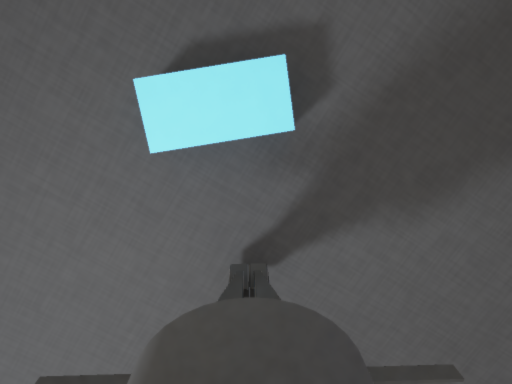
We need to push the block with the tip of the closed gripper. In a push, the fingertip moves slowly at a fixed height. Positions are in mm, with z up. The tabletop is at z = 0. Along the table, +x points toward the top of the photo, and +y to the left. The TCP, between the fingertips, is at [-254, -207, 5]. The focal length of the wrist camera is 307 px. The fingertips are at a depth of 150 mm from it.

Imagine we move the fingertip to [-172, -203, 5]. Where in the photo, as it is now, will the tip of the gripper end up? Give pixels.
[236, 95]

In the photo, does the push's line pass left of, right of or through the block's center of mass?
Right of it

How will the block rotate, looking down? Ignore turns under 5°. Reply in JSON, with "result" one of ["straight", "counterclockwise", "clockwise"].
{"result": "counterclockwise"}
